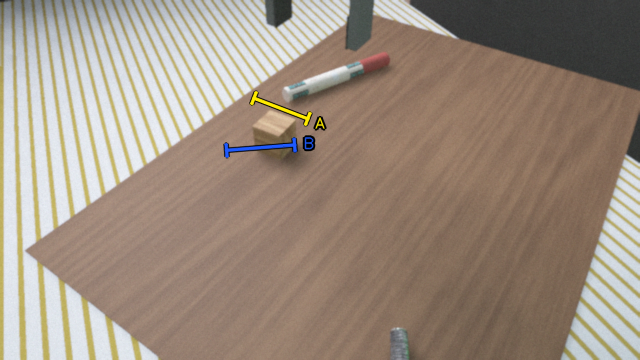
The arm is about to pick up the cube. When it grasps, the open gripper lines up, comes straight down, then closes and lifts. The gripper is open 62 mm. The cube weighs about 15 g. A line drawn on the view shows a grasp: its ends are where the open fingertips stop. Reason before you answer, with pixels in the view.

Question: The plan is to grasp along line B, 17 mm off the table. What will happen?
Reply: Open fingertips: (226, 150) and (294, 144)
Way in: clear.
The fingers overlap it by 12 mm from their tips.
They meet a corner or a slope.
That's too steep for friction to hold.
Answer: It slips out as the fingers close.
